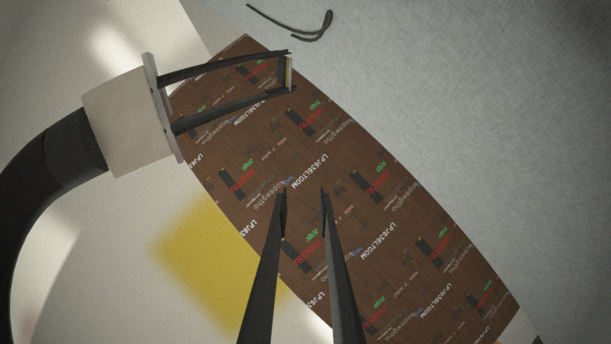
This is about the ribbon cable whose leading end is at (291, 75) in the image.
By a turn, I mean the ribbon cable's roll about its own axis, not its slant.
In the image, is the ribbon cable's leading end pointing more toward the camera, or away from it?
Toward

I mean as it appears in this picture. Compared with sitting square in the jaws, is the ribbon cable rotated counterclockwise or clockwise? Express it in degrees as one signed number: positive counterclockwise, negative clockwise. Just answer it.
-9.0

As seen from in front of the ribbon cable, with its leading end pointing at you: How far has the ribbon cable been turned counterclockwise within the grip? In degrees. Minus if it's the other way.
-9.0

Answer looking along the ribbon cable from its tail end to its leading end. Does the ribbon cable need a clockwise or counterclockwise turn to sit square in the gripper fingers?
Clockwise

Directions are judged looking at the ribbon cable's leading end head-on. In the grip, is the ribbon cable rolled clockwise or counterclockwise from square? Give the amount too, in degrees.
Clockwise, 9.0°
